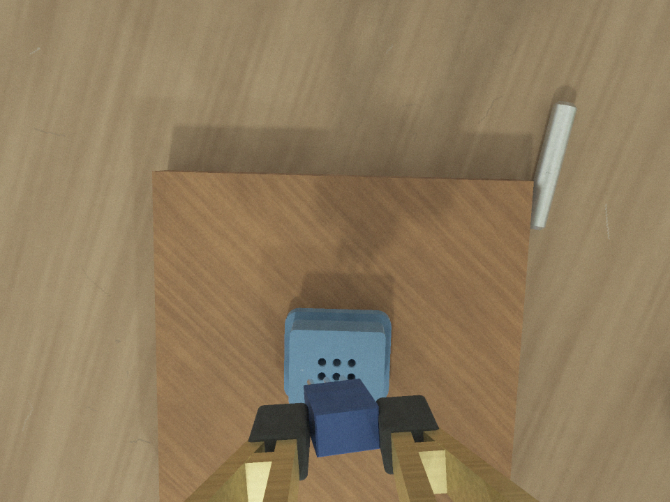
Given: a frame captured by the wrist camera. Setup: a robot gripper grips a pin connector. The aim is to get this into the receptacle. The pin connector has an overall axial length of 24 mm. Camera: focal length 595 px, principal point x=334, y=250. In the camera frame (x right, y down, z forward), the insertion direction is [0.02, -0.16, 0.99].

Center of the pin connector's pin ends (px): x=326, y=387
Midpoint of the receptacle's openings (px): x=336, y=369
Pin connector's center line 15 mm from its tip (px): x=339, y=413
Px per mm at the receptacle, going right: 4.2
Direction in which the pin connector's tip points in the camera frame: [-0.17, -0.10, 0.98]
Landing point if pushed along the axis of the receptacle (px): x=328, y=367
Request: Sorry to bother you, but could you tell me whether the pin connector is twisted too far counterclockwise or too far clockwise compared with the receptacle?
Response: Counterclockwise
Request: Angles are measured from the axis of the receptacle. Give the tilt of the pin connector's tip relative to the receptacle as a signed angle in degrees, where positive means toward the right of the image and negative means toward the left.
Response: -11°
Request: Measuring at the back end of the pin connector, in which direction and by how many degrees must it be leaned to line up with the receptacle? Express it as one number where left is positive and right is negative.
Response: +11°
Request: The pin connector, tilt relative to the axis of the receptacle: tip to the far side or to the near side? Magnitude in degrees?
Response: 4° to the far side
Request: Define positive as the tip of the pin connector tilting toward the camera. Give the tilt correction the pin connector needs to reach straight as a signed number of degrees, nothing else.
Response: 4
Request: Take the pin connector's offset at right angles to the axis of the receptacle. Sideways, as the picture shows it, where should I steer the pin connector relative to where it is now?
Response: Further right
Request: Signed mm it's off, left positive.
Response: 2.0 mm
